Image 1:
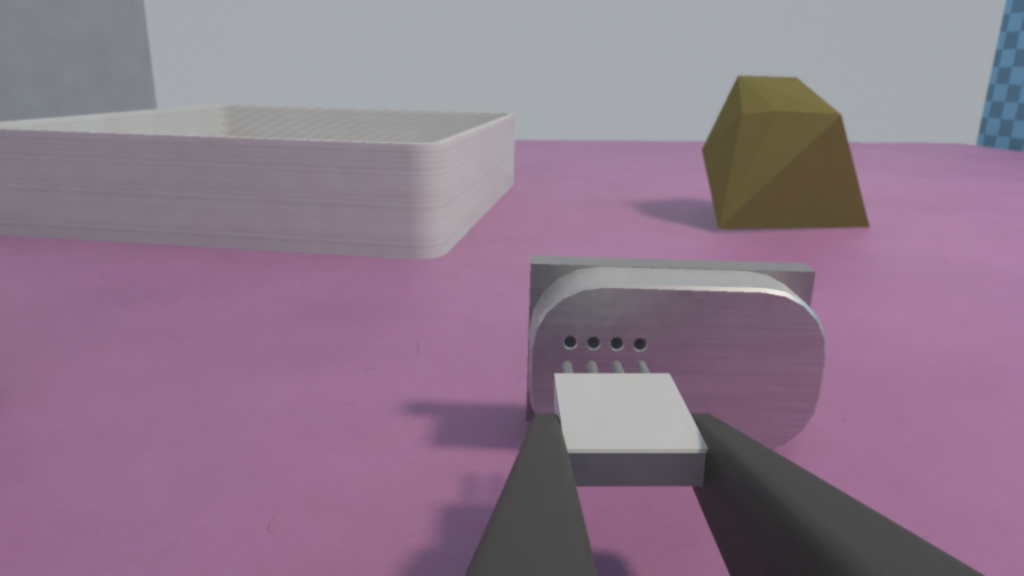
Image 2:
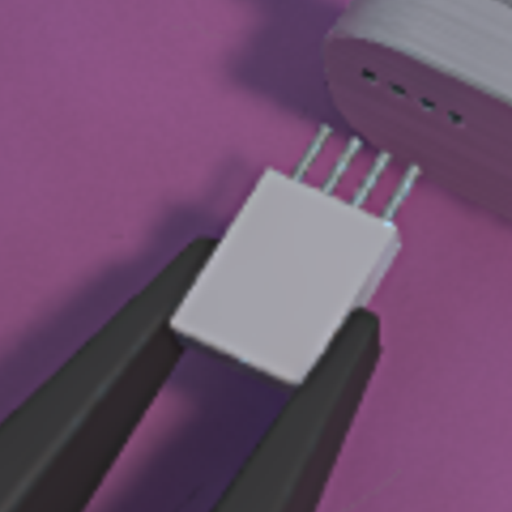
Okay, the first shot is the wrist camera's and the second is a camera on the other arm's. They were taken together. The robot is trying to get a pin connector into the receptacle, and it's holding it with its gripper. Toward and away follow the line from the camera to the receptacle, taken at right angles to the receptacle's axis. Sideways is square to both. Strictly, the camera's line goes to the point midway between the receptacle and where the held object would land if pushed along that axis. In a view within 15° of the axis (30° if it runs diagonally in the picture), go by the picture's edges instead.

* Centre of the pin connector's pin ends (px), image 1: (603, 365)
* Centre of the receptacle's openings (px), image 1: (605, 343)
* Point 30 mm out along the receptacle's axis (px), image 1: (630, 443)
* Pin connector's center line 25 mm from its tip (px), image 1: (632, 458)
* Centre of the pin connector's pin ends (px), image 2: (371, 148)
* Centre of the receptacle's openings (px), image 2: (411, 97)
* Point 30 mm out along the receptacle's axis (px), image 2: (259, 327)
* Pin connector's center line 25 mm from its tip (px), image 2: (249, 346)
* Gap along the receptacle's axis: 7.1 mm
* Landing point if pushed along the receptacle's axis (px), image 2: (405, 96)
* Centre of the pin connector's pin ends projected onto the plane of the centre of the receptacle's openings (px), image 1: (599, 346)

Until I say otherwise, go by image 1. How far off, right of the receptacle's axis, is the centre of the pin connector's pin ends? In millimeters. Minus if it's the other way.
-0.9

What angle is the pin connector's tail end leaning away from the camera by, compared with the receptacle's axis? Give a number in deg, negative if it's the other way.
1

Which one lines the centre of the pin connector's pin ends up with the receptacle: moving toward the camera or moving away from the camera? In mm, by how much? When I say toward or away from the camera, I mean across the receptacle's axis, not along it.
Toward, 0.3 mm
